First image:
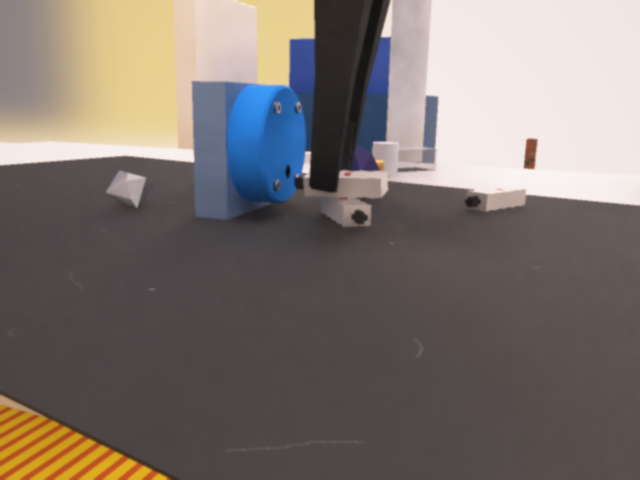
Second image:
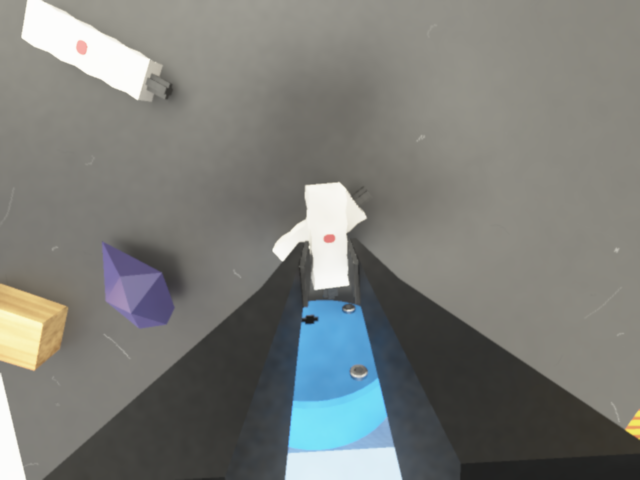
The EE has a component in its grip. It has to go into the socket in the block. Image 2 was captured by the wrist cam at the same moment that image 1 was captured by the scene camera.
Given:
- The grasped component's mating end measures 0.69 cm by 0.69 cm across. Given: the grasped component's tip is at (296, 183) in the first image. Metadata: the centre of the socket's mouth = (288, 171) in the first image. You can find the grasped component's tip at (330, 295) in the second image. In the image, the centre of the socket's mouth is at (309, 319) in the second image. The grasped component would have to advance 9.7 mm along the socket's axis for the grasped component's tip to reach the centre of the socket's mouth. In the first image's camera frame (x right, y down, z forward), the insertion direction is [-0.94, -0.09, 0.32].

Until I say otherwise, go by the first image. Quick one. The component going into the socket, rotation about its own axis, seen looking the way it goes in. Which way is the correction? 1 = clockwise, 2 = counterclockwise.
1
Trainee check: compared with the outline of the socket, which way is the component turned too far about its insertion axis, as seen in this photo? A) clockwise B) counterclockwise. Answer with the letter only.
B
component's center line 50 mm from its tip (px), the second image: (325, 194)
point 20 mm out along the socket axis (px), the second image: (306, 282)
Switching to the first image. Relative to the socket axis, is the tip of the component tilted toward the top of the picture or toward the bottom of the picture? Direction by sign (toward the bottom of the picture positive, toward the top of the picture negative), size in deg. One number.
+3
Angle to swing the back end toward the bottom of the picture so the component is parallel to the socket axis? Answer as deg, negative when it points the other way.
+3
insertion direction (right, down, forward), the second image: [0.06, 0.93, 0.36]
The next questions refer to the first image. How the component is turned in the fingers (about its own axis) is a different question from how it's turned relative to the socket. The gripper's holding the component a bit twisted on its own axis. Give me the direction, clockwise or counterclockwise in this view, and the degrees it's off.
Counterclockwise, 9°
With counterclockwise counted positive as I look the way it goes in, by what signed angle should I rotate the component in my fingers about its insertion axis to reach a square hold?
-9°
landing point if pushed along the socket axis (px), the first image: (281, 181)
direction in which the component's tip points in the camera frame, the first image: [-0.94, -0.05, 0.34]
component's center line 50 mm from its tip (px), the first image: (379, 184)
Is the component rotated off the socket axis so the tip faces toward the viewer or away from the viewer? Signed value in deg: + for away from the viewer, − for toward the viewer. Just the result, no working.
+1
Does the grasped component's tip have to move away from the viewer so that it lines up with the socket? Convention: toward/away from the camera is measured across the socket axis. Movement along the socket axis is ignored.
yes
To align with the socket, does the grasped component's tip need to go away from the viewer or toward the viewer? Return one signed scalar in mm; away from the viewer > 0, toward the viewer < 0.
+9.8
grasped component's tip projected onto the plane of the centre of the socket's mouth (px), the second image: (331, 312)
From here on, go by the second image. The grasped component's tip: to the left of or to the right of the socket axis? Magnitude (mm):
right, 10.8 mm
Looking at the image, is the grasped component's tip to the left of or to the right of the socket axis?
right
